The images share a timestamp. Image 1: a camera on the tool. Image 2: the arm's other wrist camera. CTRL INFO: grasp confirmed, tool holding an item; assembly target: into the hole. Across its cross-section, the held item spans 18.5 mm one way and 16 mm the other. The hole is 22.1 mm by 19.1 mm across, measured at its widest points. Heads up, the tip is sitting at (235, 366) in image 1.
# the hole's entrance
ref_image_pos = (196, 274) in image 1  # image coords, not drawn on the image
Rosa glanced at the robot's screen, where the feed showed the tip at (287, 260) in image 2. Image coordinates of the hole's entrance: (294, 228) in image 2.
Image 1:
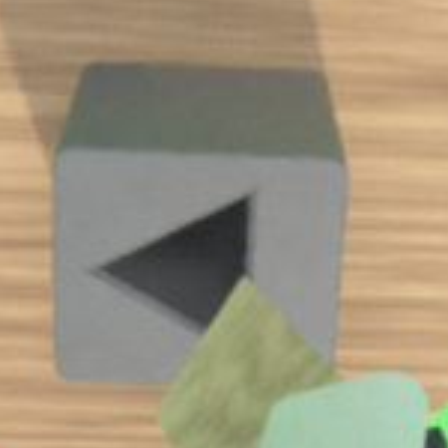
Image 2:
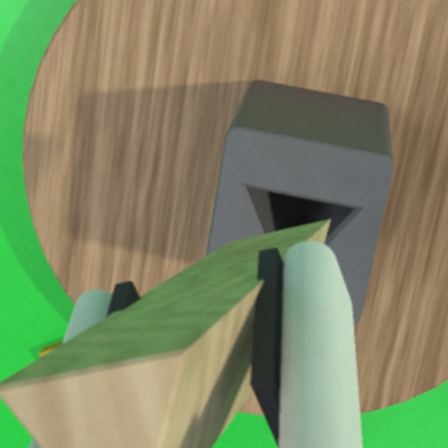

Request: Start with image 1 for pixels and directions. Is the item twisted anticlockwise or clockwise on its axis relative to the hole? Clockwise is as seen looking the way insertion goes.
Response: Anticlockwise
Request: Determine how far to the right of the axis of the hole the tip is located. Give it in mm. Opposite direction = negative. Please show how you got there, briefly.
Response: Tip at (235, 366), hole at (196, 274)
Gap along the axis ≈ 24.4 mm
Pushed straight in, it lands at (233, 273)
Its miss has a component of 36.4 px to the right
Scale that way ≈ 7.79 px/mm
Offset = 36.4 / 7.79 = 4.7 mm
=> +4.7
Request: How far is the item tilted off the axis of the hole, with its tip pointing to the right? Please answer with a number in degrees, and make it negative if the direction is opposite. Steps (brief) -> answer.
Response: Tip at (235, 366)
10 mm back along its center line: (260, 398)
If it were straight, that would be at (236, 411)
The difference has a component of 23.6 px to the right
At about 9.42 px/mm, that's 23.6 / 9.42 = 2.5 mm
Its tail end leans asin(2.5 / 10) = 14° that way, so its tip points to the left
=> -14
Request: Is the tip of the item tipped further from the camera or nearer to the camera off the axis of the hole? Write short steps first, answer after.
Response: Tip at (235, 366)
10 mm back along its center line: (260, 398)
If it were straight, that would be at (236, 411)
The difference has a component of 11.9 px nearer to the camera
At about 8.1 px/mm, that's 11.9 / 8.1 = 1.5 mm
Its tail end leans asin(1.5 / 10) = 9° that way, so its tip points further from the camera
=> Further
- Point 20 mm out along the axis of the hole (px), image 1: (194, 349)
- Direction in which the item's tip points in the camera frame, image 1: [-0.39, -0.24, 0.89]
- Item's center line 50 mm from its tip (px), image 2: (210, 331)
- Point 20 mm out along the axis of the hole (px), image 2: (286, 273)
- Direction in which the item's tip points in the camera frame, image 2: [0.25, 0.01, 0.97]
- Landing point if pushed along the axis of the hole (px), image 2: (296, 206)
